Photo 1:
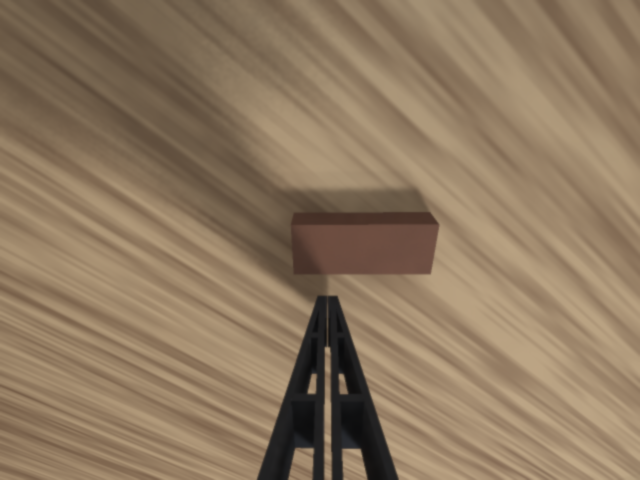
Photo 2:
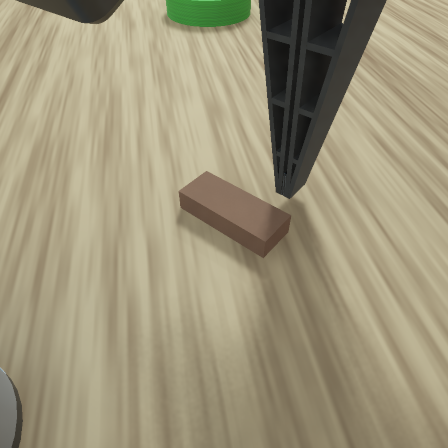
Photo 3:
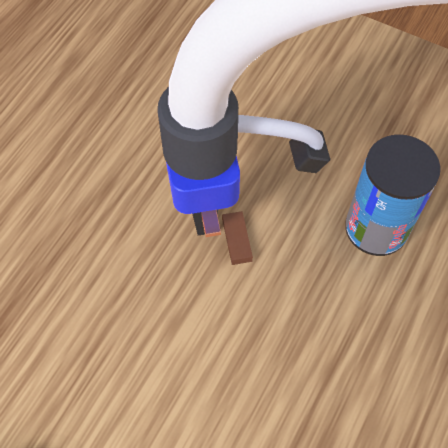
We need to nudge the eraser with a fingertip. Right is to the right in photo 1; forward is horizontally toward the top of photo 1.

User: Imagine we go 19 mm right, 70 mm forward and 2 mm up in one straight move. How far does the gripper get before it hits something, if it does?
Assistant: About 15 mm
